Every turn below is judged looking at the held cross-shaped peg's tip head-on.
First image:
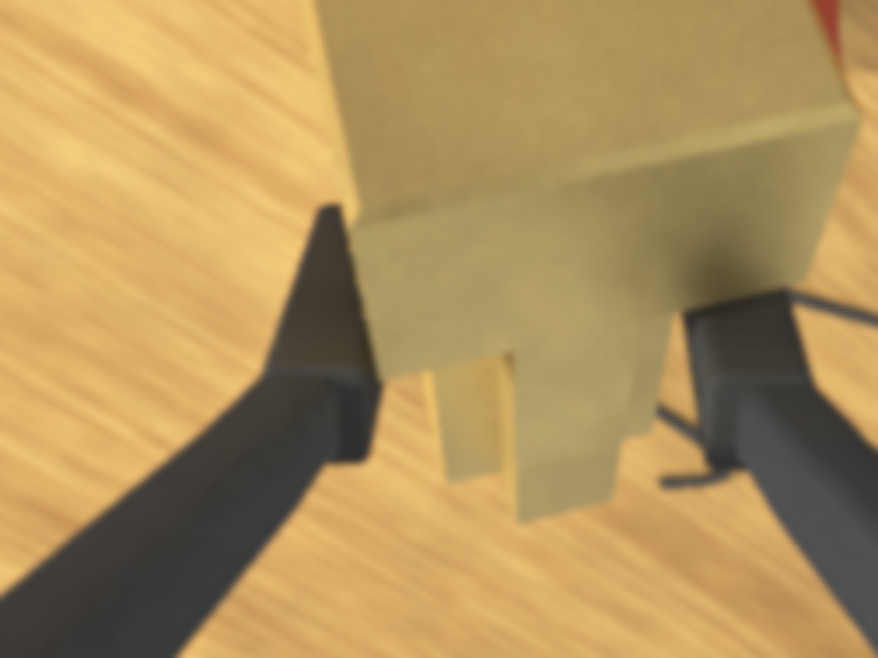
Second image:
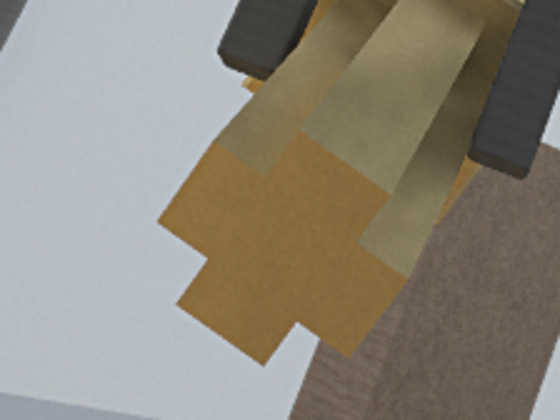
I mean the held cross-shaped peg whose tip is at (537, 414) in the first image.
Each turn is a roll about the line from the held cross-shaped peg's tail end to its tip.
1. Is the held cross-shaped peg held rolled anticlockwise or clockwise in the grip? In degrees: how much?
clockwise, 15.7 deg
